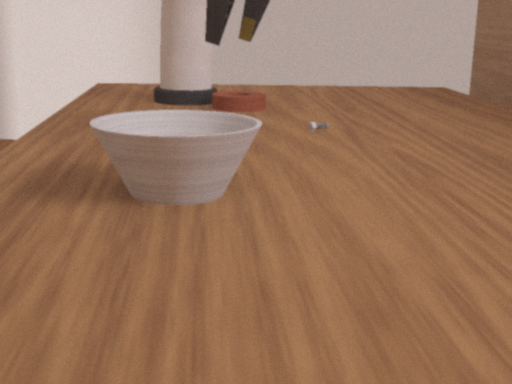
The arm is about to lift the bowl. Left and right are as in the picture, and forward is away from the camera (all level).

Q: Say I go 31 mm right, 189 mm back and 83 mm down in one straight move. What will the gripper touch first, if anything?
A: The bowl
